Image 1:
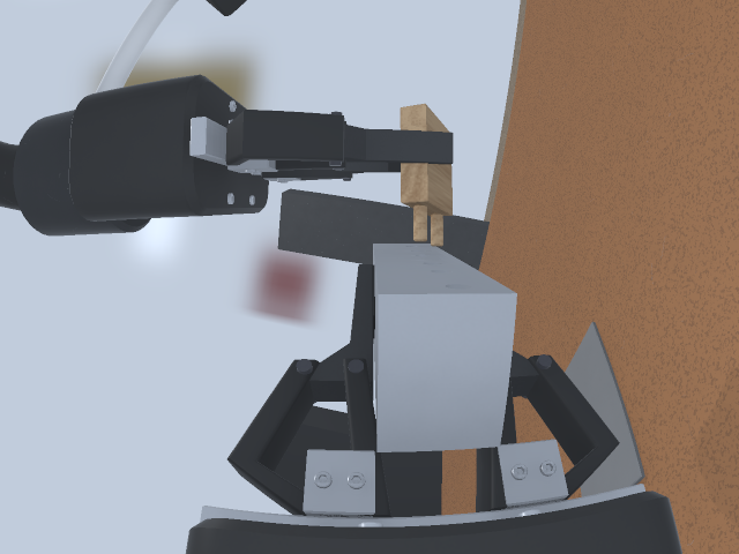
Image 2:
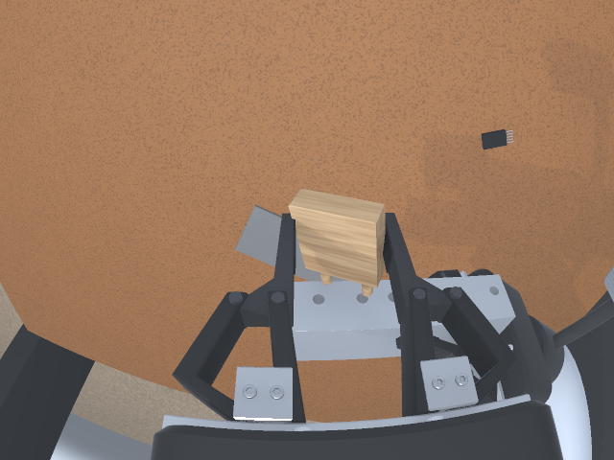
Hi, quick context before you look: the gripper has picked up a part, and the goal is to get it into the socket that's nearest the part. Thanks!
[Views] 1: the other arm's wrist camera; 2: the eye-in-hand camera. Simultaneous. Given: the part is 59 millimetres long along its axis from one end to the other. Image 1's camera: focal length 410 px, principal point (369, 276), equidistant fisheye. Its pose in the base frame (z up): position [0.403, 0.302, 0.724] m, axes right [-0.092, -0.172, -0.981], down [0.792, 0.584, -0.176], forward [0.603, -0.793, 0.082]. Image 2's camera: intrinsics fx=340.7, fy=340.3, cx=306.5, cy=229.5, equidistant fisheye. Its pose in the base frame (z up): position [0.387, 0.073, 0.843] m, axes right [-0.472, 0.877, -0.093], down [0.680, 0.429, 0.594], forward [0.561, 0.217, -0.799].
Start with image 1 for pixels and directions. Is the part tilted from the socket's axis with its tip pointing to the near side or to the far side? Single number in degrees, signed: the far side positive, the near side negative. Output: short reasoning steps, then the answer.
If it were straight, the part would be seen about 85° from end-on
It's seen about 95° from end-on
Its tail end leans 95 - 85 = 10° to the far side, so its tip points to the near side
Answer: -10
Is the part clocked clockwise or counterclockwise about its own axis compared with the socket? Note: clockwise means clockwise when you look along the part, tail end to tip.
clockwise
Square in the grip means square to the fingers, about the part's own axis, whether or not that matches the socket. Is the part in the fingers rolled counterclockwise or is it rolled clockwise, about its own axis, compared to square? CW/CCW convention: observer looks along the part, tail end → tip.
clockwise
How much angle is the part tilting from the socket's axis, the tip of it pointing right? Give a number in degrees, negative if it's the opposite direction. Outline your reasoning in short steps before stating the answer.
Tip at (429, 243)
50 mm back along its center line: (427, 138)
If it were straight, that would be at (429, 133)
The difference has a component of 1.5 px left
At about 2.18 px/mm, that's 1.5 / 2.18 = 0.7 mm
Its tail end leans asin(0.7 / 50) = 1° that way, so its tip points right
Answer: +1
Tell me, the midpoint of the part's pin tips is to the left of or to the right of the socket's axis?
right
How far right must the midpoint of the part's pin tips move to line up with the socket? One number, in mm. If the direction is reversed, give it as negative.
-6.4
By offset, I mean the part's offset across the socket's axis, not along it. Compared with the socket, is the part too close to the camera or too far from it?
Too close
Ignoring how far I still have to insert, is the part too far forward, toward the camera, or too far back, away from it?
It's too far forward.
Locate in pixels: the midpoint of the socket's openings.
(415, 248)
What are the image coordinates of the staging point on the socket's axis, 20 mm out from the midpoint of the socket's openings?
(415, 204)
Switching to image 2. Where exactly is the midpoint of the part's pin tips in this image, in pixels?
(347, 286)
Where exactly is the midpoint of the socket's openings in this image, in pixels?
(340, 298)
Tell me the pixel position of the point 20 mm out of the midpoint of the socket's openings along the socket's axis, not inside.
(344, 276)
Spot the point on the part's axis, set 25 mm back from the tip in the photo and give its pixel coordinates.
(343, 257)
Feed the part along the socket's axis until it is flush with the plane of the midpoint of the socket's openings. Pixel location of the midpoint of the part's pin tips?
(346, 289)
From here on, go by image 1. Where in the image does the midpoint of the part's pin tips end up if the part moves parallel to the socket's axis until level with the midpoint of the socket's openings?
(429, 249)
